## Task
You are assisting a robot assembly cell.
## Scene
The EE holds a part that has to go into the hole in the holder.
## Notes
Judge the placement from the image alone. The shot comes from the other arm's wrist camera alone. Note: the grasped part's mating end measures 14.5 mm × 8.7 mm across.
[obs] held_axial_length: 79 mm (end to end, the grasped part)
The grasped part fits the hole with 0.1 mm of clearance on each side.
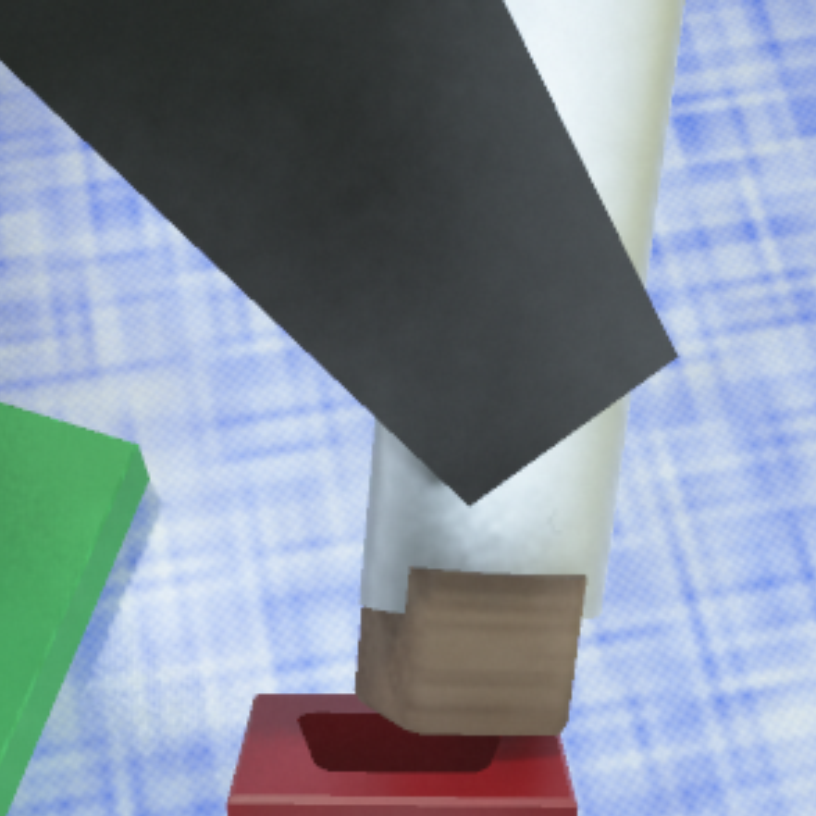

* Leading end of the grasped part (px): [470, 716]
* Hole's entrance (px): [402, 741]
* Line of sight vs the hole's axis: 63 degrees
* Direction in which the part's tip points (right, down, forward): [-0.09, 0.96, 0.26]
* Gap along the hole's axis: 1.9 mm
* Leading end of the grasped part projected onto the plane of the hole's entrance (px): [469, 742]
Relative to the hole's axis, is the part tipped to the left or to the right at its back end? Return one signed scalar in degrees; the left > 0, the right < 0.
-5
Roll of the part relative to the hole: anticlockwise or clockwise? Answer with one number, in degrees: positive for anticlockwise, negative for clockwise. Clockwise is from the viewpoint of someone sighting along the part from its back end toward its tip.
15
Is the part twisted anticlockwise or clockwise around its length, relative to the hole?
Anticlockwise
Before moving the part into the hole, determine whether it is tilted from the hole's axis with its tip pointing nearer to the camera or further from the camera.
Nearer
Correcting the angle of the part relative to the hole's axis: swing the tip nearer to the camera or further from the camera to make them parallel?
Further
